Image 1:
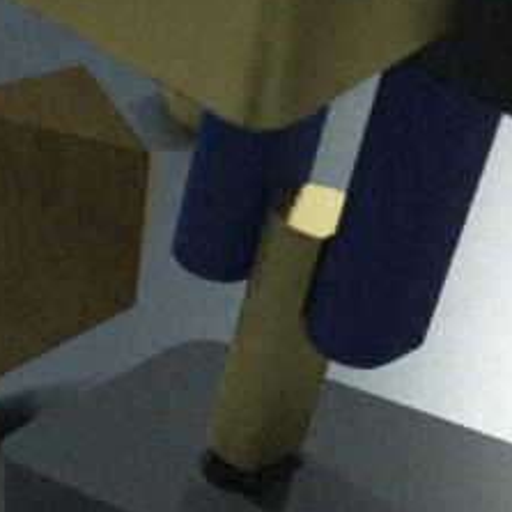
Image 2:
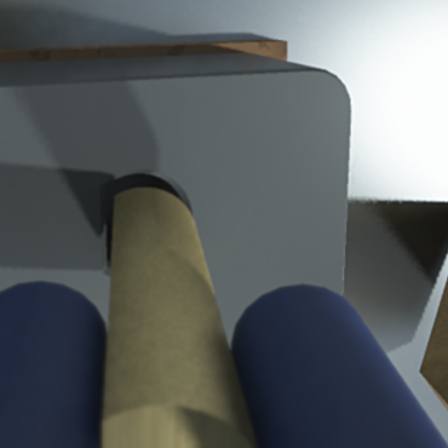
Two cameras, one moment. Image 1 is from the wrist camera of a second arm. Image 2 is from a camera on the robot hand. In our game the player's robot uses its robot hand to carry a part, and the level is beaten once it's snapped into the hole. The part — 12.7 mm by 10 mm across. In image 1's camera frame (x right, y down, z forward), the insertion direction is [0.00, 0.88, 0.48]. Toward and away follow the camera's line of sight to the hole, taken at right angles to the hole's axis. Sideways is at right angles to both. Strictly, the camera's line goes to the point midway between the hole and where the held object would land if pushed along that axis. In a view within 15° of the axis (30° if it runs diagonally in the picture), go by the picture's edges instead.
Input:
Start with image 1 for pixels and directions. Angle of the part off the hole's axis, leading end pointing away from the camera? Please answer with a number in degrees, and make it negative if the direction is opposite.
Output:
5.7
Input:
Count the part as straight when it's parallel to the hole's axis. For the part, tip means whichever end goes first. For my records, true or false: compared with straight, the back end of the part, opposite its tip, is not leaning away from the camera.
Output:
True
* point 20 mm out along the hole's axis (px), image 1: (260, 321)
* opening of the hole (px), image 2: (137, 225)
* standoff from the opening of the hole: 3 mm
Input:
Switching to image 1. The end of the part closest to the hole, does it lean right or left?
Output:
It leans left.
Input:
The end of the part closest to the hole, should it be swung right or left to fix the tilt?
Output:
It should be swung right.
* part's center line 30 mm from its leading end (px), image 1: (317, 235)
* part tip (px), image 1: (257, 443)
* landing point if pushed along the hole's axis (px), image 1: (256, 465)
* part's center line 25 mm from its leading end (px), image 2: (154, 394)
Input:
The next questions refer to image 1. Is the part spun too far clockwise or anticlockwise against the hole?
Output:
clockwise
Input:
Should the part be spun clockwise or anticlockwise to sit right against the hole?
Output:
anticlockwise
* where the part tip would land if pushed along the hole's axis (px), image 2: (137, 226)
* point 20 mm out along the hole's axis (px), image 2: (191, 314)
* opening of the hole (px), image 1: (256, 465)
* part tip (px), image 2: (143, 237)
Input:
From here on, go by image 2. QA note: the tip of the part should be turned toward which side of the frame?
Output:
Left
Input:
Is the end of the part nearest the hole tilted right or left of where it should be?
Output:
right
